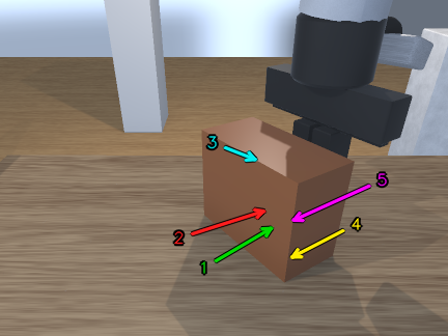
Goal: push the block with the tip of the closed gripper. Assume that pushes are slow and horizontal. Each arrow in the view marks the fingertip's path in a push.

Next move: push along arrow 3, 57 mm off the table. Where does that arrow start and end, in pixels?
From (225, 147) to (255, 159)

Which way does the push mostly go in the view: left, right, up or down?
right

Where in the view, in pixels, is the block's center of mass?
(267, 192)

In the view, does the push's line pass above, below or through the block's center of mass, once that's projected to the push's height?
Above it

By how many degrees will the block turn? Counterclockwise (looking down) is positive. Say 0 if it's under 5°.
-8
